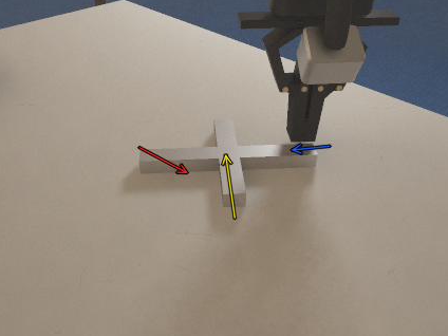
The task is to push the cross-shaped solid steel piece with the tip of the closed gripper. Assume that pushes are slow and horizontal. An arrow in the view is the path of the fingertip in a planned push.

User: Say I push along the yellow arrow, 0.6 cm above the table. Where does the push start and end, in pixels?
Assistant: From [234, 218] to [225, 155]

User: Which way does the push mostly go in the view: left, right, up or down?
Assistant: up

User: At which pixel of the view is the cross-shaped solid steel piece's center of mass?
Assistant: [228, 158]

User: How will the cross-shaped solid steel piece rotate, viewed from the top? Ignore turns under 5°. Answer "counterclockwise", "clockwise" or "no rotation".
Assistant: no rotation
